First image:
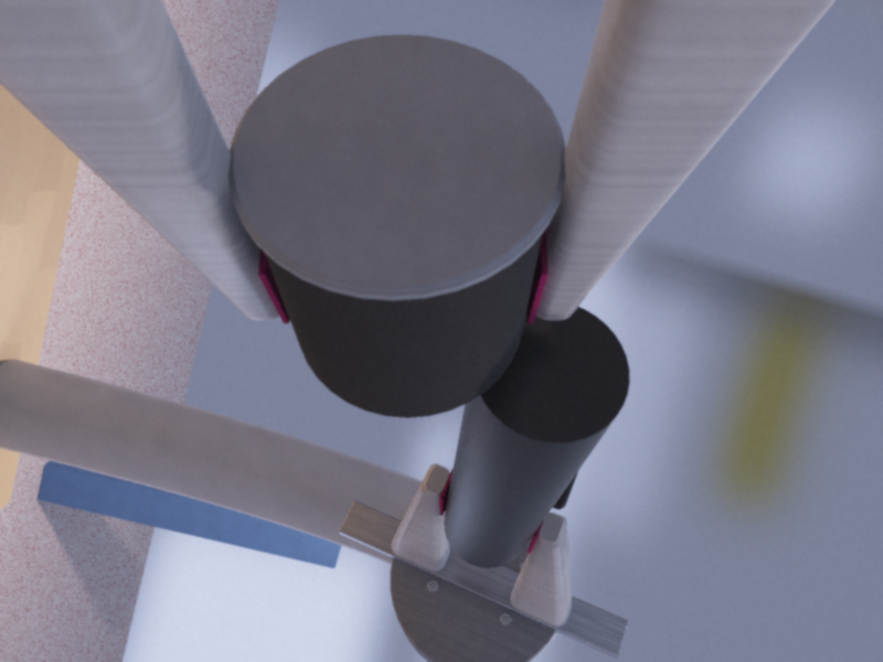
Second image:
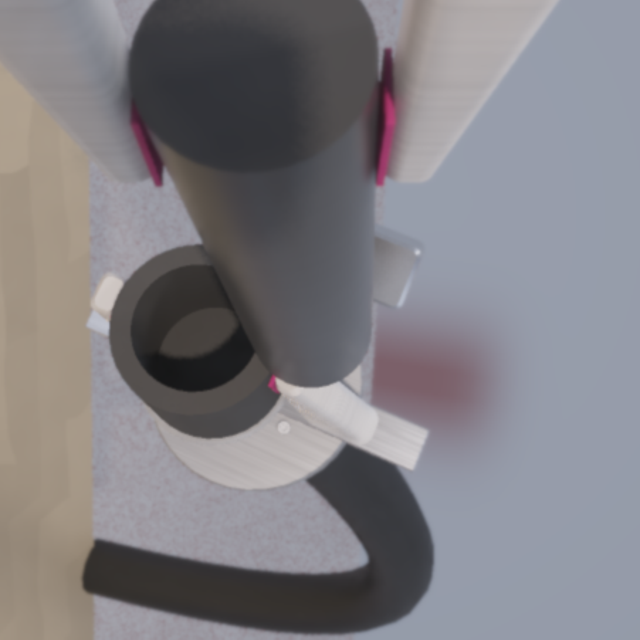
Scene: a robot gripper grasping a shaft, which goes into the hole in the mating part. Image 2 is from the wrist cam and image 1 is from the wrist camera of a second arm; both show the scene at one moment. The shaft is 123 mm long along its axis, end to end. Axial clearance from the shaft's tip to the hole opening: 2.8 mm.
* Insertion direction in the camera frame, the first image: [0.00, -0.47, -0.88]
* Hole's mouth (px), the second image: (195, 326)
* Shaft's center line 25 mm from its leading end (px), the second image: (304, 298)
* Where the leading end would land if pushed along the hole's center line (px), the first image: (553, 360)
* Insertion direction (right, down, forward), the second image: [0.02, 0.36, 0.93]
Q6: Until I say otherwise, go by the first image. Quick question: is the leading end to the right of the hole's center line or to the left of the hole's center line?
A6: Right
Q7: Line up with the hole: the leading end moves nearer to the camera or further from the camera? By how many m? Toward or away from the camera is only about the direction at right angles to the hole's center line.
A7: Further, 0.0070 m
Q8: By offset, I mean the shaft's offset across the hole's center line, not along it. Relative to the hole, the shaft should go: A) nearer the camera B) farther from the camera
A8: B
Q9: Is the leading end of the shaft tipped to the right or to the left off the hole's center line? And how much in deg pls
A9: Right, 2.4°
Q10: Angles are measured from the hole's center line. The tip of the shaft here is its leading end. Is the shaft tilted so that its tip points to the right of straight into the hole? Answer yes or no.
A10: yes
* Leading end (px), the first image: (551, 367)
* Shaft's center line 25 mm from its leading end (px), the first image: (531, 417)
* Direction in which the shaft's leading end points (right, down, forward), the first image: [0.04, -0.46, -0.89]
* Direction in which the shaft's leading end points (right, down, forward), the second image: [0.06, 0.36, 0.93]
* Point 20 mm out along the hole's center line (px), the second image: (184, 304)
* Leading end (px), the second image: (311, 327)
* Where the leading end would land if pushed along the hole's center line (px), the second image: (311, 330)
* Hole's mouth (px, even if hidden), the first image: (410, 311)
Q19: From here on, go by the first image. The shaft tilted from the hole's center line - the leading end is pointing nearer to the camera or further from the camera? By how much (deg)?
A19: Nearer, 0.6°
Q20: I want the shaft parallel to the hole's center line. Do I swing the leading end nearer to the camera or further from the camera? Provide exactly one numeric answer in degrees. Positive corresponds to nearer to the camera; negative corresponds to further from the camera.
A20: -0.6
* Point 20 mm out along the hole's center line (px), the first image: (413, 359)
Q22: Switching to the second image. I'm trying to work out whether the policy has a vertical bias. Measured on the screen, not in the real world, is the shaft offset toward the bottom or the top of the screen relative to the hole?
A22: Bottom
